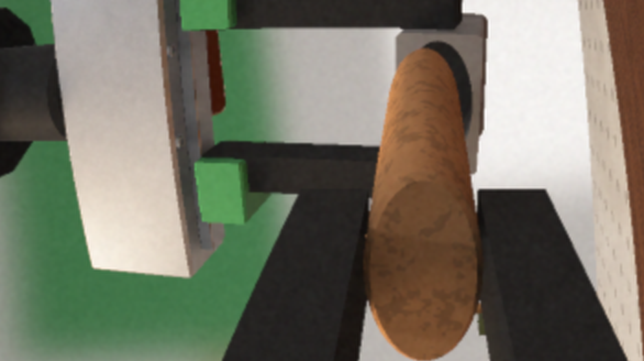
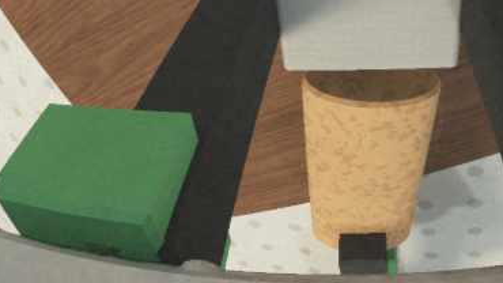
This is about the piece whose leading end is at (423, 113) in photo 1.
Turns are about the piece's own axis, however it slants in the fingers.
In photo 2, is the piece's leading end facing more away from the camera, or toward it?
toward
